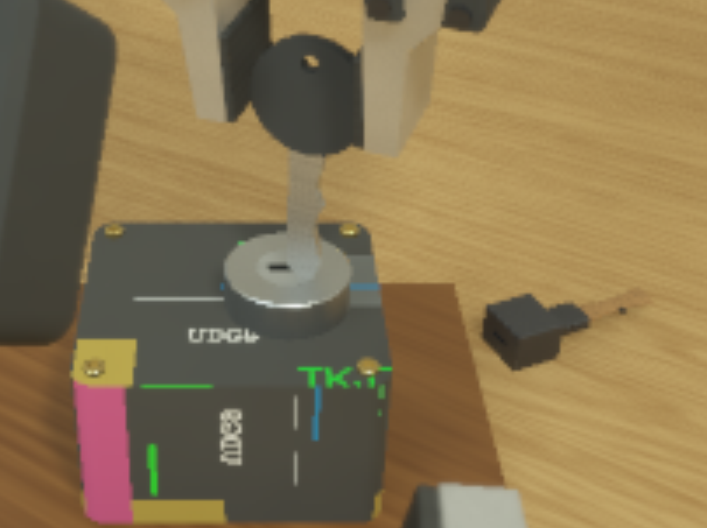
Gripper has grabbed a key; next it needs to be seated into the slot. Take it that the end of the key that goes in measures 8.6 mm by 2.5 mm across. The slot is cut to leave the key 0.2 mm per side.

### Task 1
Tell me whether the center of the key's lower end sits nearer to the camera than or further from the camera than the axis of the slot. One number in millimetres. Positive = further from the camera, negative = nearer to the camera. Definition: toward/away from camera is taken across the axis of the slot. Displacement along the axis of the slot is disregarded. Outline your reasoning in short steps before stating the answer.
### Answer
Bottom at (305, 275), slot at (287, 267)
Gap along the axis ≈ 0.2 mm
Pushed straight in, it lands at (305, 275)
Its miss has a component of 7.9 px nearer to the camera
Scale that way ≈ 2.46 px/mm
Offset = 7.9 / 2.46 = 3.2 mm
Answer: -3.2

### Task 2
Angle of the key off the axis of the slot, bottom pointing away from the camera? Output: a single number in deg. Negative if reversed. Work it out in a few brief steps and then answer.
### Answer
If it were straight, the key would be seen about 54° from end-on
It's seen about 54° from end-on
Its upper end leans 54 - 54 = 0°
Answer: 0

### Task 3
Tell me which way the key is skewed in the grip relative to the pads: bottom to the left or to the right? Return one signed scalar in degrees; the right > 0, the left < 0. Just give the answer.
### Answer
-1

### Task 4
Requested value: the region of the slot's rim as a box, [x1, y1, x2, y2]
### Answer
[268, 263, 306, 271]

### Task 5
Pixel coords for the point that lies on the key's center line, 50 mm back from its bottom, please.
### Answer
(311, 84)

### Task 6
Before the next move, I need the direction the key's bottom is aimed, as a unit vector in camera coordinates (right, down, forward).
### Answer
[0.01, 0.84, 0.54]

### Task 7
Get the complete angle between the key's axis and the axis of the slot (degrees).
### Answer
0 degrees
